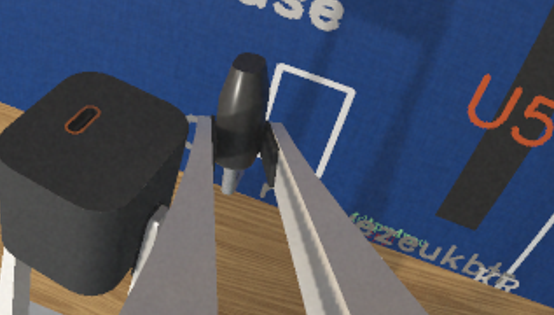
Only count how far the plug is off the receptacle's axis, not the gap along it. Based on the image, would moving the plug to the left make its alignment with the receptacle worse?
No
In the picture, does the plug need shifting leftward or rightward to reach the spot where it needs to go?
It needs shifting leftward.
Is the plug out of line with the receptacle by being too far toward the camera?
Yes
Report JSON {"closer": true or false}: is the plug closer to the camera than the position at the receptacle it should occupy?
{"closer": true}
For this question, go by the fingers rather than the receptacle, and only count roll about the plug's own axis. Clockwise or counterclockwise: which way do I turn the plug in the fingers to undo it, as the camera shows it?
counterclockwise
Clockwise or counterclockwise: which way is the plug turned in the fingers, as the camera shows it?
clockwise
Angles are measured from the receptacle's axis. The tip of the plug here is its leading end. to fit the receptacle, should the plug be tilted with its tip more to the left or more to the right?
left
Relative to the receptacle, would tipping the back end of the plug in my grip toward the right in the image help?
Yes
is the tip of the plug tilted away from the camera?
no
